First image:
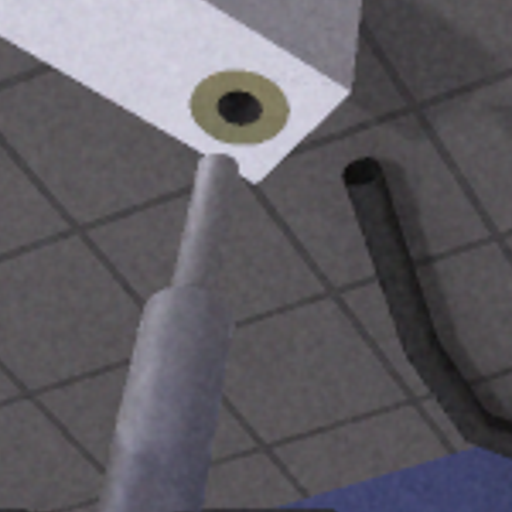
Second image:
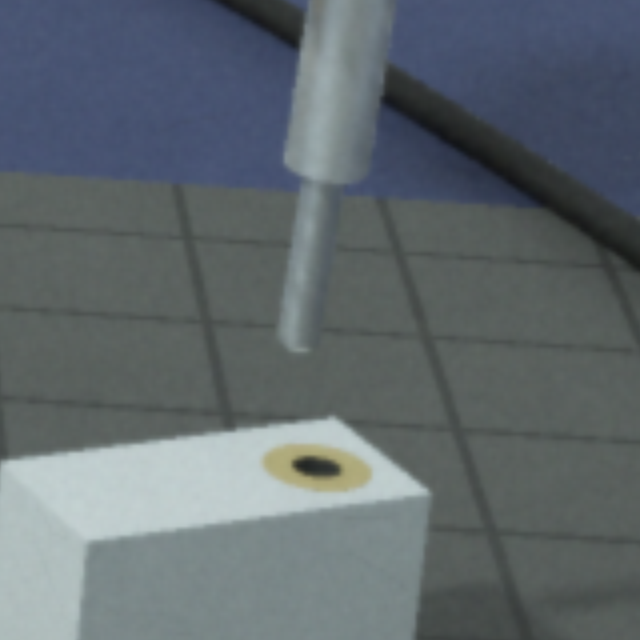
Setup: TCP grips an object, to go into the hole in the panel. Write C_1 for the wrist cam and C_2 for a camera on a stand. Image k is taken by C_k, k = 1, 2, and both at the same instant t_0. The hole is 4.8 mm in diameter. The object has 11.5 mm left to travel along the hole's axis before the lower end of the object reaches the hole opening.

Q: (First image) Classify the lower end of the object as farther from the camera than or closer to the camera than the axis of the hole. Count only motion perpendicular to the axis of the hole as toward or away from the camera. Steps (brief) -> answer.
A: The first image: tip at [219, 163], hole at [239, 108]
The second image: tip at [297, 345], hole at [316, 467]
Let g be the gap along the axis, d the offset away from the first image's camera, and s the offset to the right in the first image
s ≈ -0.8 mm
In the first image it looks 5.5 mm out along the axis: 0.67 g + 0.74 d = 5.5
In the second image it looks 10.9 mm out along the axis: 0.91 g - 0.21 d + 0.35 s = 10.9
Solving: g = 11.6 mm, d = -3.1 mm
Answer: Closer

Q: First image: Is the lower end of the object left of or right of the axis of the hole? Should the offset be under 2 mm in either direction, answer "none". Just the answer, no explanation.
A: none

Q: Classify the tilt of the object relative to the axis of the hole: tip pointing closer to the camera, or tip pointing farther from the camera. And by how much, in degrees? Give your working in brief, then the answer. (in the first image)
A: If it were straight, the object would be seen about 44° from end-on
It's seen about 47° from end-on
Its tail end leans 47 - 44 = 3° farther from the camera, so its tip points closer to the camera
Answer: Closer, 3°
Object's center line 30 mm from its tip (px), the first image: [163, 440]
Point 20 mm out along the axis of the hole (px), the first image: [209, 251]
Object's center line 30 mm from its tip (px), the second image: [345, 44]
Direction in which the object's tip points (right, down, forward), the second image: [-0.11, 0.96, 0.27]
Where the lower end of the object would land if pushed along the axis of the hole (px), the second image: [285, 459]
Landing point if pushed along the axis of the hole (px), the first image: [237, 85]
